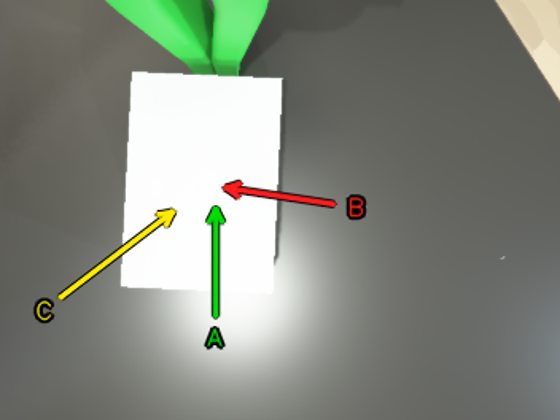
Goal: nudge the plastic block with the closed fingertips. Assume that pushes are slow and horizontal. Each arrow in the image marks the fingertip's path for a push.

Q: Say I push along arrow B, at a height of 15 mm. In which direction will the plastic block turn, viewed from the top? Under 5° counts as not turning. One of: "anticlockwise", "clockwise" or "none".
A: none
